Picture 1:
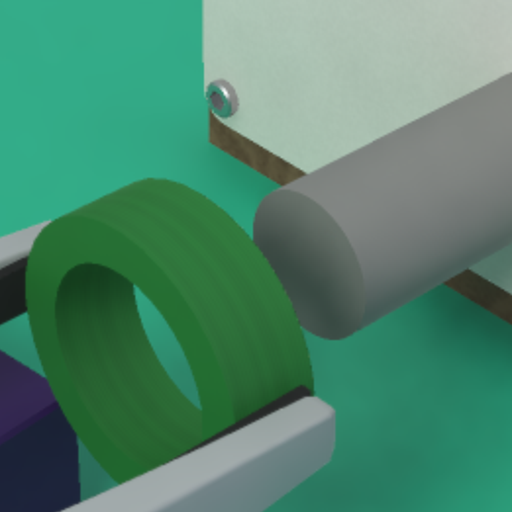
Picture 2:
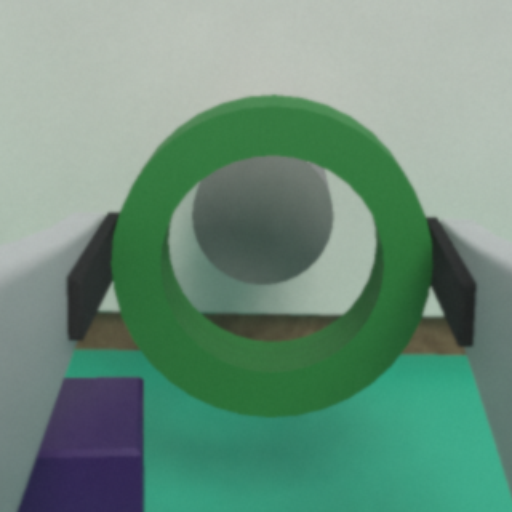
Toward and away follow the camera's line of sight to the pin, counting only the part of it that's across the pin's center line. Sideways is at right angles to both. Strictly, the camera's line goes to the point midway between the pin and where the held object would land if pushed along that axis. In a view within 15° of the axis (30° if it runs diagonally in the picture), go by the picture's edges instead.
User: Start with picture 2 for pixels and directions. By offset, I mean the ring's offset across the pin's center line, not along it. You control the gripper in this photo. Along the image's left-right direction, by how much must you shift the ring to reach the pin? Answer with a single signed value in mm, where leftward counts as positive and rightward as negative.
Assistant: +1.4 mm
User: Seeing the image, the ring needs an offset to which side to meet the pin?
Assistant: The left
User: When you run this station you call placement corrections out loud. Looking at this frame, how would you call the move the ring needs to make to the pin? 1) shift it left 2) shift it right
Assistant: 1
